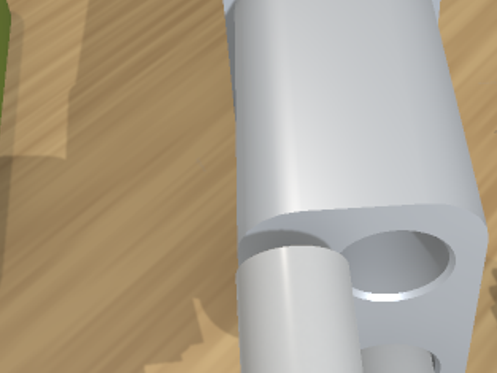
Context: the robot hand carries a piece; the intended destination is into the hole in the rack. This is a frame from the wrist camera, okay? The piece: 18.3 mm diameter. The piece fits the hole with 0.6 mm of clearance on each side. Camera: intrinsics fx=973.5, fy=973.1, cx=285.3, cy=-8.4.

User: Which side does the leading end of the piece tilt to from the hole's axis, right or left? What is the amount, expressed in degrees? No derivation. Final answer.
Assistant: 1.1° left

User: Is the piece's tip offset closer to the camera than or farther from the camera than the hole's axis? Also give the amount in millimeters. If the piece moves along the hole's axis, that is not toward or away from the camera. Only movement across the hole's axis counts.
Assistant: 10.5 mm closer

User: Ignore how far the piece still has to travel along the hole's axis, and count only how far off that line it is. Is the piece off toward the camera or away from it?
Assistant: toward

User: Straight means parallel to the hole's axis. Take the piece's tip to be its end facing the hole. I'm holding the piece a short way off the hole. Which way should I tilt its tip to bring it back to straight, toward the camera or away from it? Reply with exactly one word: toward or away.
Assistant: away

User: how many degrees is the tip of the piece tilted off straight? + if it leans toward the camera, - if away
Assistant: +8.1°

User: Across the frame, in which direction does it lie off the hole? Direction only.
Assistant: left

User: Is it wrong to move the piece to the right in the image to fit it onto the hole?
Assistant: No
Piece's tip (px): [292, 269]
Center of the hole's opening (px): [393, 267]
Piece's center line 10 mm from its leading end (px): [297, 330]
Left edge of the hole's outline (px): [337, 272]
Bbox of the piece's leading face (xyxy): [235, 243, 348, 294]
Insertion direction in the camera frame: [-0.05, -0.65, 0.75]
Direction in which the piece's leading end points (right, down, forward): [-0.08, -0.75, 0.66]
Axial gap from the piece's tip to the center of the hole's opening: 5.4 mm
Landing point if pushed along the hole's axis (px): [290, 241]
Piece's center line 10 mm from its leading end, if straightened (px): [295, 326]
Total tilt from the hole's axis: 8.1°
